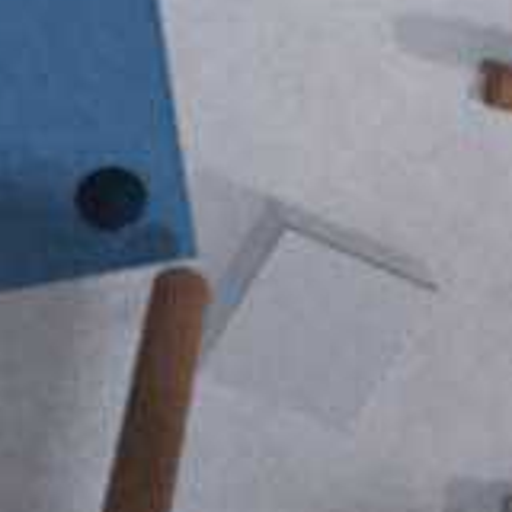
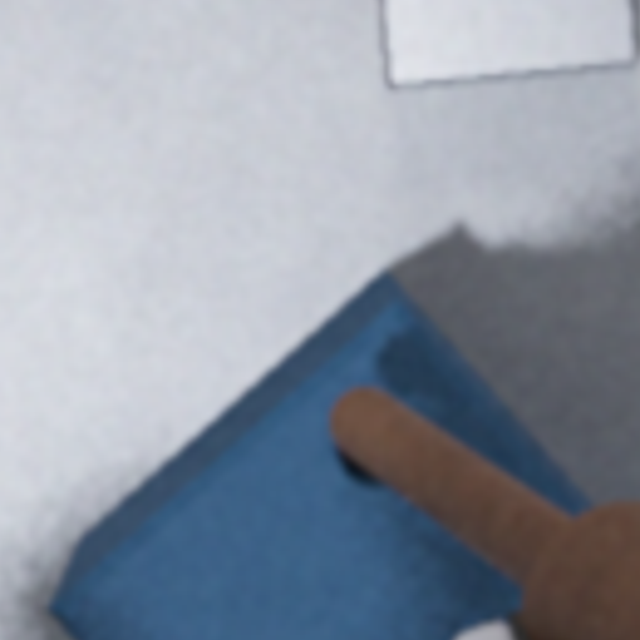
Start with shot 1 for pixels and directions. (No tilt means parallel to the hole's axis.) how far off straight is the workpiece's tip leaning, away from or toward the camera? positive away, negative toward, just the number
-8.8°
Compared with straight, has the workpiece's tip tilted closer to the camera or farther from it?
Closer to the camera.
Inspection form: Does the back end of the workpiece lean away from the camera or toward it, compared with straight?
The back end leans 8.8° away from the camera.
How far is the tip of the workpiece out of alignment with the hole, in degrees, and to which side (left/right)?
17.2 degrees, right
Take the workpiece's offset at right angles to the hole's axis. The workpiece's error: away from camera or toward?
Away from the camera.
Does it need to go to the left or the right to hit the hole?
left
